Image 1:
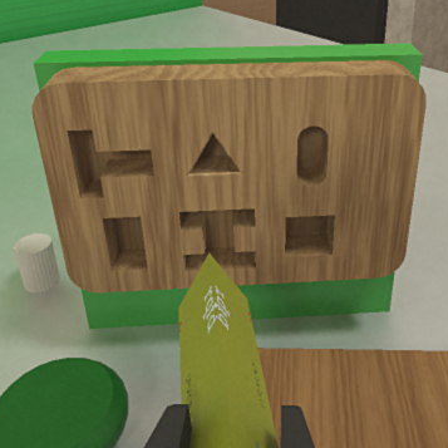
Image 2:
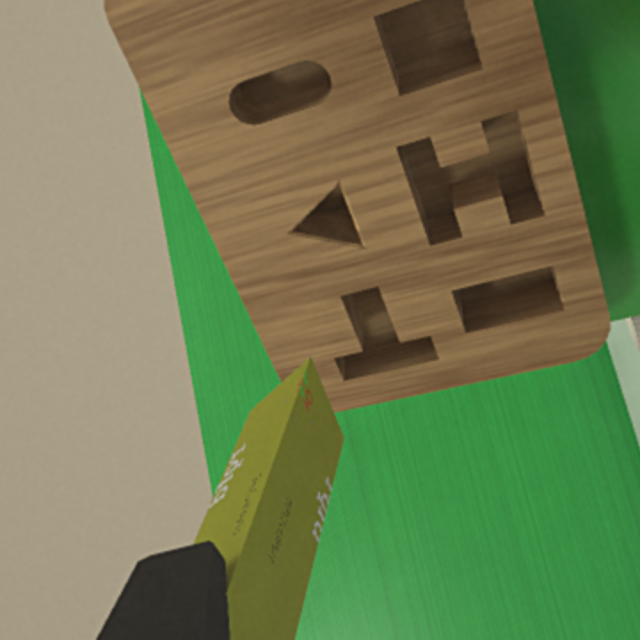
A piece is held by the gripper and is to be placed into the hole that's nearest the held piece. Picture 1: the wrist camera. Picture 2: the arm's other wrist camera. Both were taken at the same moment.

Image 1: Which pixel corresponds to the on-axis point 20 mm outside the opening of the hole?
(212, 193)
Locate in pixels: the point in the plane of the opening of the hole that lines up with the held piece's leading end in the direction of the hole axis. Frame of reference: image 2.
(326, 218)
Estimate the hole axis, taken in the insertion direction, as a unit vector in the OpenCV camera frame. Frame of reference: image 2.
[0.12, -0.46, 0.88]
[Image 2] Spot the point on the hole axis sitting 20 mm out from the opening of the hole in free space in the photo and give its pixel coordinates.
(324, 268)
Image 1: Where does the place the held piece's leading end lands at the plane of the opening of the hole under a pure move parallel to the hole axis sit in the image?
(217, 158)
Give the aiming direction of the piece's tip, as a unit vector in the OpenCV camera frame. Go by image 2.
[0.24, -0.39, 0.89]
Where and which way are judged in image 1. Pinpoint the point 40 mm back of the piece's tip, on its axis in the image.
(230, 441)
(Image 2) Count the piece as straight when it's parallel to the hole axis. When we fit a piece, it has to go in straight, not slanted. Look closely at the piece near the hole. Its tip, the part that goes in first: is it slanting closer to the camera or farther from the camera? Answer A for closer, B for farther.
B
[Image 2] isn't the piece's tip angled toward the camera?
no
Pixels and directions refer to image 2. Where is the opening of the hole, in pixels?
(330, 221)
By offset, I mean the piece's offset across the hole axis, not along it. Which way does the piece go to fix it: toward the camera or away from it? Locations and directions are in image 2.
Away from the camera, 0.6 mm.
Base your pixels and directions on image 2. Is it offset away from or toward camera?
Toward
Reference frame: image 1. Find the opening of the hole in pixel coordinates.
(214, 160)
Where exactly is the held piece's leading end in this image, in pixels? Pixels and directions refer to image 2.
(301, 402)
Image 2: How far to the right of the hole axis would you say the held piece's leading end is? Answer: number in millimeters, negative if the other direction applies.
-1.1
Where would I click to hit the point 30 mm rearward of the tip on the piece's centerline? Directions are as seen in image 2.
(249, 554)
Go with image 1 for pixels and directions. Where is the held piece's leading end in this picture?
(211, 286)
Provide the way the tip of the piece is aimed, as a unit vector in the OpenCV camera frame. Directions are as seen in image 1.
[-0.19, -0.36, 0.91]
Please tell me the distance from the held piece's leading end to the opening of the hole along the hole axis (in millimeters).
60.4 mm
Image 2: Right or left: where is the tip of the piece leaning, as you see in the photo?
right
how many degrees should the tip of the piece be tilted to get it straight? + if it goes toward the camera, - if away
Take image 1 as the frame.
+6°
